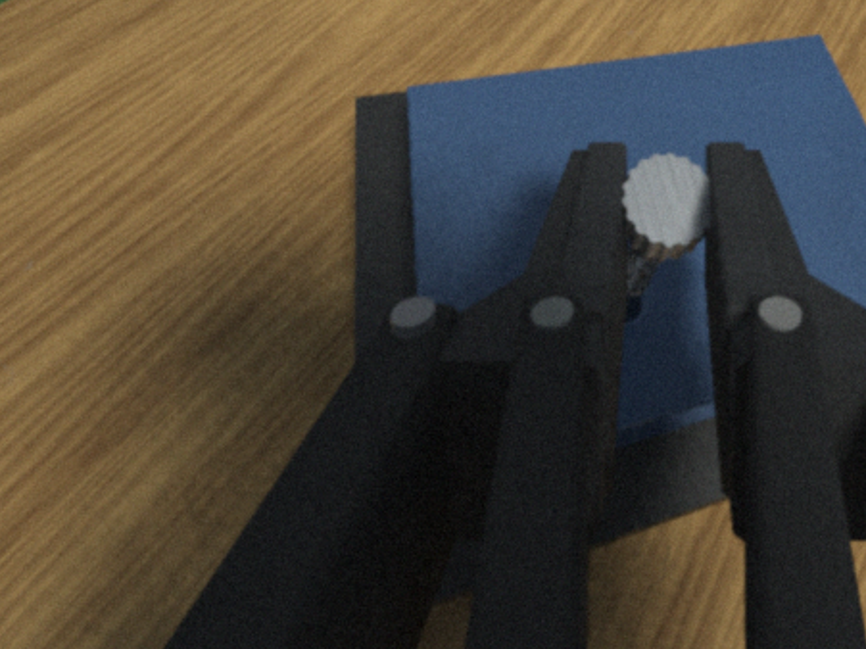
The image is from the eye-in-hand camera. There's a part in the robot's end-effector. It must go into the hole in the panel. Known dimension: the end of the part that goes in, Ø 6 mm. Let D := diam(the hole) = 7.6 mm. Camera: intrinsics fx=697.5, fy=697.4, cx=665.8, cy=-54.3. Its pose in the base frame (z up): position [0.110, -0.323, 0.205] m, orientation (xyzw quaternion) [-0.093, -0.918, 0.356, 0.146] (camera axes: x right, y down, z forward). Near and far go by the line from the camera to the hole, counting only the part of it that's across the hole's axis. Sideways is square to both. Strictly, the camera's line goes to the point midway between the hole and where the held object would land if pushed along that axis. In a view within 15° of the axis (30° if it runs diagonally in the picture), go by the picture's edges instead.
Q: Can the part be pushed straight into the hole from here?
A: Yes. It's lined up and straight, so slide it straight in.
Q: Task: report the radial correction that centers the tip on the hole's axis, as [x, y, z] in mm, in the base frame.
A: [0.0, 0.3, 0.0]
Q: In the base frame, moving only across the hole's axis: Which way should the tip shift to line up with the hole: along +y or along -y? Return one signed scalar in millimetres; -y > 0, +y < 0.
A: -0.3
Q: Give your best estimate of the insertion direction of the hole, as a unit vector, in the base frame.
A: [0.00, 0.00, -1.00]
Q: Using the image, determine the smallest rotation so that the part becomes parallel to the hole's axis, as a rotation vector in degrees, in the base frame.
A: [0, -2, 0]
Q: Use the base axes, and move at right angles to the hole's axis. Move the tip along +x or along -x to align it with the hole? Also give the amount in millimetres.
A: 0.0 mm
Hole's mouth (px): [624, 300]
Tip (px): [634, 279]
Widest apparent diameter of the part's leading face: 32 px
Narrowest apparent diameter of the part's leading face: 30 px
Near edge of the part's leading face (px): [626, 293]
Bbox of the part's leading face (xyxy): [618, 263, 649, 295]
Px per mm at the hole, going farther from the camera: 5.2
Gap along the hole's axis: 11.4 mm
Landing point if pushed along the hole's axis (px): [624, 298]
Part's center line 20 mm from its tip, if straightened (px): [654, 238]
